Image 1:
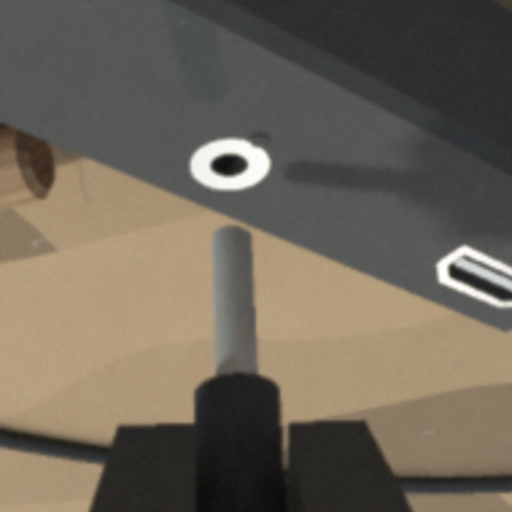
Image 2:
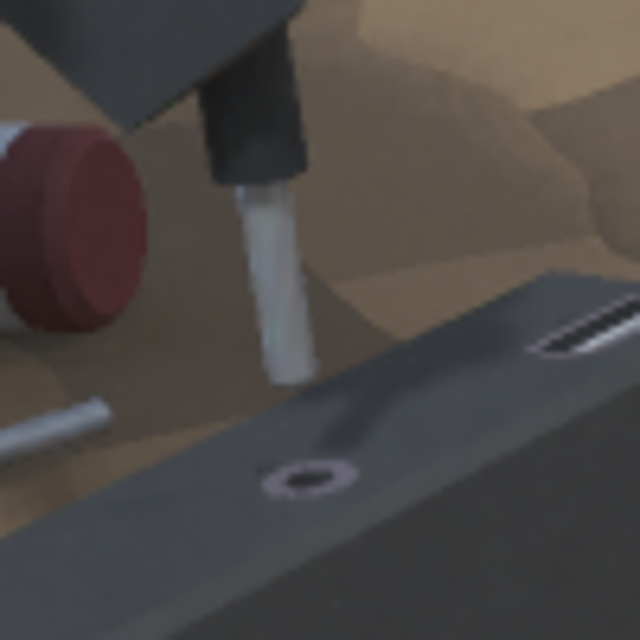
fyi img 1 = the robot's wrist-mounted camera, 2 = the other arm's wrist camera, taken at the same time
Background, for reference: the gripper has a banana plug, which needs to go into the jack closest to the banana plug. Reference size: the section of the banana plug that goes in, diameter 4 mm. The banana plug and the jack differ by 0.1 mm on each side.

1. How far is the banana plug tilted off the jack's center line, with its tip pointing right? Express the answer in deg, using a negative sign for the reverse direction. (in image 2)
0

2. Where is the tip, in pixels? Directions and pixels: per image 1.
[231, 233]

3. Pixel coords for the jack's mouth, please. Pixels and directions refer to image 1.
[229, 164]

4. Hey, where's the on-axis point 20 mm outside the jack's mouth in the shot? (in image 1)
[235, 330]

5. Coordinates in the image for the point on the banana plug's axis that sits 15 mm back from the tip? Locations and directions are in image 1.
[236, 364]

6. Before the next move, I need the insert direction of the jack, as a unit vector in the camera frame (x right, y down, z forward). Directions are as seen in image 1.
[-0.01, -0.79, 0.61]

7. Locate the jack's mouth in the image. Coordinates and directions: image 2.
[310, 479]

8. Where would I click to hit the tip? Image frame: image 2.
[294, 382]

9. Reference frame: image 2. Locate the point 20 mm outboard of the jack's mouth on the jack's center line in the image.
[273, 250]

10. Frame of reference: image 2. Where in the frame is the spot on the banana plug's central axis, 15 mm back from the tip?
[266, 207]

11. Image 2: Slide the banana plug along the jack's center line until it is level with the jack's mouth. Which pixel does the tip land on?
[309, 479]

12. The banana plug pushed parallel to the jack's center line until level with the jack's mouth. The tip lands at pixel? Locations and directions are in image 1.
[229, 164]

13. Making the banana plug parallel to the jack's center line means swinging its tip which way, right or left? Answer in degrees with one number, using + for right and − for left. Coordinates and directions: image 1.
0

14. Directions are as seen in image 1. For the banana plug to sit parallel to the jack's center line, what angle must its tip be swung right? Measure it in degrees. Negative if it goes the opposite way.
0
